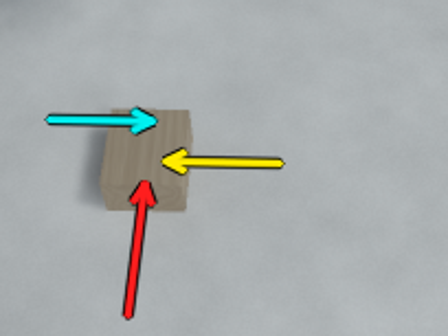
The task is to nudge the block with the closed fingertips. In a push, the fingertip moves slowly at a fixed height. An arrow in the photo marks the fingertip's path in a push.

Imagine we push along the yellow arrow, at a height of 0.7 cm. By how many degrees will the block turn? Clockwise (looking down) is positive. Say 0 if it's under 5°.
0

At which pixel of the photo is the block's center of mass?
(148, 159)

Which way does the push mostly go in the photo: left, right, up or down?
left

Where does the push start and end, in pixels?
From (279, 163) to (166, 161)
